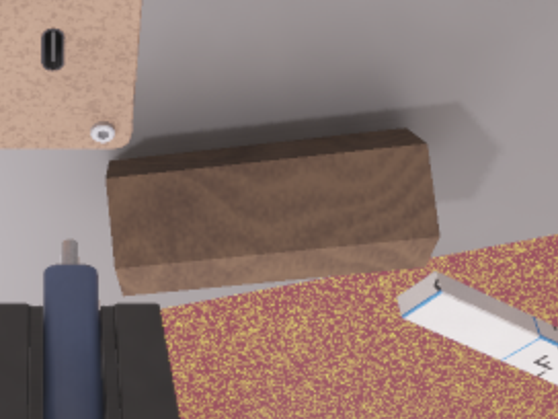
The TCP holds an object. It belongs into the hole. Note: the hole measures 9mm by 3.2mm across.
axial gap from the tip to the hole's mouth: 42.5 mm
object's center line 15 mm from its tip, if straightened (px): (70, 340)
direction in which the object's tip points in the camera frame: [0.00, -0.74, 0.67]
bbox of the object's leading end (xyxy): [60, 238, 78, 272]
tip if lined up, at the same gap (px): (54, 242)
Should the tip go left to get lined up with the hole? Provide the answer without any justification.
yes
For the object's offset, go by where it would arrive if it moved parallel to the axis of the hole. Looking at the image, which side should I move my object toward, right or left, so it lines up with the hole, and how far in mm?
Left, 2.2 mm
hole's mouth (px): (53, 50)
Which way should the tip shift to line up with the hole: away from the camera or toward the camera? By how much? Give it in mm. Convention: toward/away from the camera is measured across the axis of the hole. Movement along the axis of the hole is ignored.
3.2 mm toward
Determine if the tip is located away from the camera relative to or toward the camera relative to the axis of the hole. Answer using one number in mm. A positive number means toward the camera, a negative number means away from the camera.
-3.2
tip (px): (69, 255)
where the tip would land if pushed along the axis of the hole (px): (66, 63)
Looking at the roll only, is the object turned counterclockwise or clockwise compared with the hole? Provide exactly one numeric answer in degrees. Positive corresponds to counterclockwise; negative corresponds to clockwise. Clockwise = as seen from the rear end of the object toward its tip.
0
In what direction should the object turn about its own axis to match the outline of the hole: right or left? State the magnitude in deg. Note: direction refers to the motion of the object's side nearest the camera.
0 deg
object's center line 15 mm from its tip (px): (70, 340)
